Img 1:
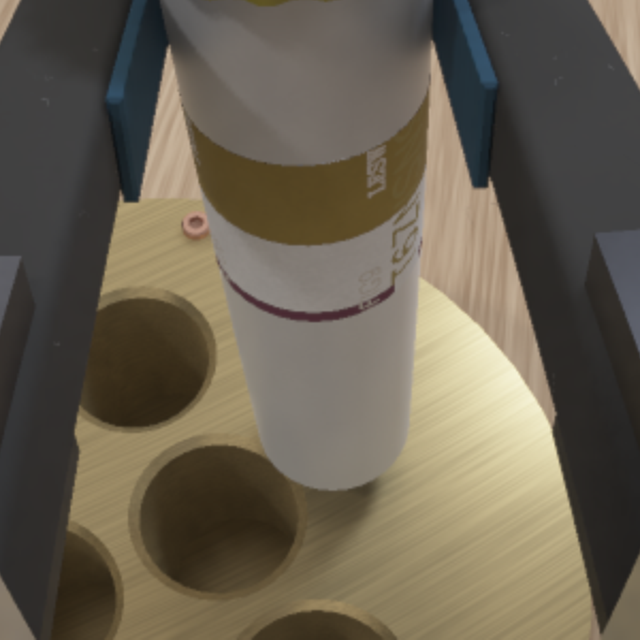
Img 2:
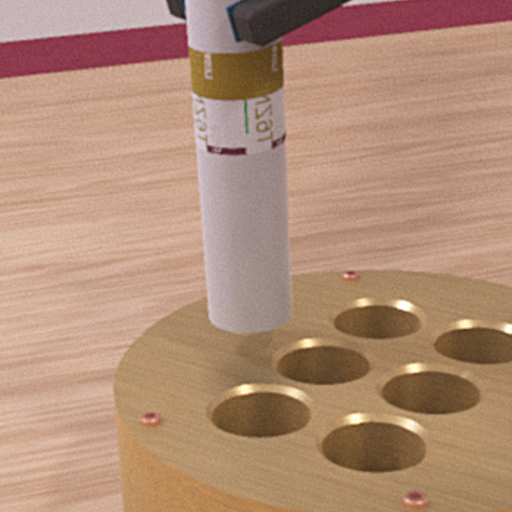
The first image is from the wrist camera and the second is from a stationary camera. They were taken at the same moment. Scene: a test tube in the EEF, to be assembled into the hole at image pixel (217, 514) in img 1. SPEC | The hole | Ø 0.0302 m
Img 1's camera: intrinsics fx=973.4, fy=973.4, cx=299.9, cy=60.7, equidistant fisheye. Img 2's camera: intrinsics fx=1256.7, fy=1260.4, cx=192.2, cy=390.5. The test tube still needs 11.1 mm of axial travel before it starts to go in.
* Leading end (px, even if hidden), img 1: [333, 423]
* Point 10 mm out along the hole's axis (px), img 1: [211, 499]
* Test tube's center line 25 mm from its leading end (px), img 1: [328, 359]
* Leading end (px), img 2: [250, 315]
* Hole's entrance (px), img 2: [323, 360]
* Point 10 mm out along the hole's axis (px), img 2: [323, 332]
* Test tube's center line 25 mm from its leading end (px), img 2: [246, 246]
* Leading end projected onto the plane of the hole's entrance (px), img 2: [251, 346]
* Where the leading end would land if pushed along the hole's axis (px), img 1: [333, 443]

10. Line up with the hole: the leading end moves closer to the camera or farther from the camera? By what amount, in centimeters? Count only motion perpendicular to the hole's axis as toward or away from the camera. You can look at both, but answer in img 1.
1.09 cm closer

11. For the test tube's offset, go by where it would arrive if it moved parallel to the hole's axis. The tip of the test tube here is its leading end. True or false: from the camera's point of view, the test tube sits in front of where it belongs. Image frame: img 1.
False

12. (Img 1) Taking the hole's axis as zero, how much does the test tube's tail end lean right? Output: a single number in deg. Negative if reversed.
-2

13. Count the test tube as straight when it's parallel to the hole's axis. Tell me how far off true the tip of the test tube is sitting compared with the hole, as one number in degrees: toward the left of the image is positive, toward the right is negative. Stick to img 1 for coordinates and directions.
-2°

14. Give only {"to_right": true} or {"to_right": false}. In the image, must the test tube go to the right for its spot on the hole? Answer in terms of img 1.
{"to_right": false}

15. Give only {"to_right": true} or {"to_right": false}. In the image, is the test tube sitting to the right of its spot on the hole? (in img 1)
{"to_right": true}

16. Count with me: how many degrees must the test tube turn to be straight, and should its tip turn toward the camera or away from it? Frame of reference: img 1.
3 degrees, away from the camera.
